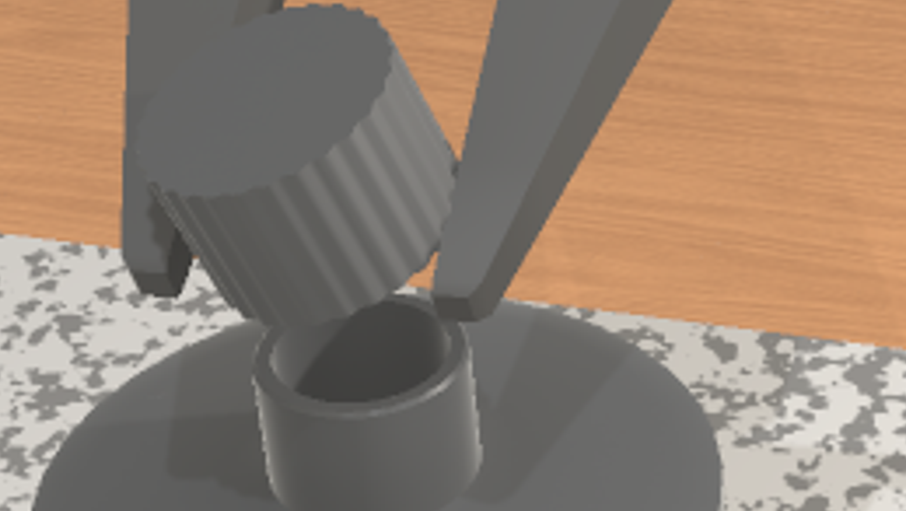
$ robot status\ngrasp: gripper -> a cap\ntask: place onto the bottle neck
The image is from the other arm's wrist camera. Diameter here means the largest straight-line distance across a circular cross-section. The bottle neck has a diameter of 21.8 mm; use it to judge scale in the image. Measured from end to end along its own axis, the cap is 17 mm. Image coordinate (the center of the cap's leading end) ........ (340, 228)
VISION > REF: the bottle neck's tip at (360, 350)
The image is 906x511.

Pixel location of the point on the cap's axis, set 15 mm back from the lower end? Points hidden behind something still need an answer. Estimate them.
(274, 116)
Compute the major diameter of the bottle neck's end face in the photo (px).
209 px
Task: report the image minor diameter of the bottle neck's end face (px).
118 px
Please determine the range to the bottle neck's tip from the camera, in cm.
31.9 cm
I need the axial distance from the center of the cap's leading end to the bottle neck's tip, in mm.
15 mm
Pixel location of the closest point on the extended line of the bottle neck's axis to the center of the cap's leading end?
(343, 220)
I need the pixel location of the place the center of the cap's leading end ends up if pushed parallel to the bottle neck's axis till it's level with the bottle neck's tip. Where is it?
(357, 358)
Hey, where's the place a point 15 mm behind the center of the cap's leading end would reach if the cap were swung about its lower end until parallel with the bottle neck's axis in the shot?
(322, 94)
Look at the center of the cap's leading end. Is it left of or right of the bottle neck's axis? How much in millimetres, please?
0 mm
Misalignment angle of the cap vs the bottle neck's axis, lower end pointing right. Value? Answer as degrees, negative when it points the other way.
+19
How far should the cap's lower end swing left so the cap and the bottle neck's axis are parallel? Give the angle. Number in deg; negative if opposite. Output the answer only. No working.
+19
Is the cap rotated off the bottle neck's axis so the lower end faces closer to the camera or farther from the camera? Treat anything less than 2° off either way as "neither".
farther
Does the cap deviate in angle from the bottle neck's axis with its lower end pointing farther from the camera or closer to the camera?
farther
